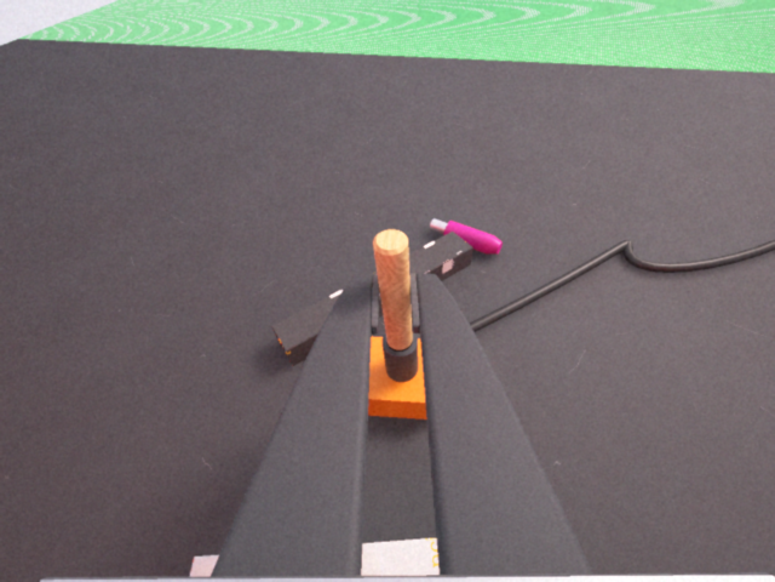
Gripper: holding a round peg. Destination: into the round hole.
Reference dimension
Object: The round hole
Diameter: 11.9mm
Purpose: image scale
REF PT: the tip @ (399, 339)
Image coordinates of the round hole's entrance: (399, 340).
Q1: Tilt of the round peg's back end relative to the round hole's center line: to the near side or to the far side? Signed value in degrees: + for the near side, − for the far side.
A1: 4

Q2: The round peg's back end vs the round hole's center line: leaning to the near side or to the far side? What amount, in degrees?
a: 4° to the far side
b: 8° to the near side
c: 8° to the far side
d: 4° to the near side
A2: d
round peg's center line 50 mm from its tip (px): (393, 269)
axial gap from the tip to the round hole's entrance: 0.4 mm
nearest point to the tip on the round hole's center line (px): (399, 340)

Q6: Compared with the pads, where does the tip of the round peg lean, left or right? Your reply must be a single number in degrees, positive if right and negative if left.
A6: 3
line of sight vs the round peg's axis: 30°
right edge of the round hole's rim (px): (412, 339)
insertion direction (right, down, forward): [0.07, 0.65, 0.75]
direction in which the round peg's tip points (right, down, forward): [0.07, 0.60, 0.79]
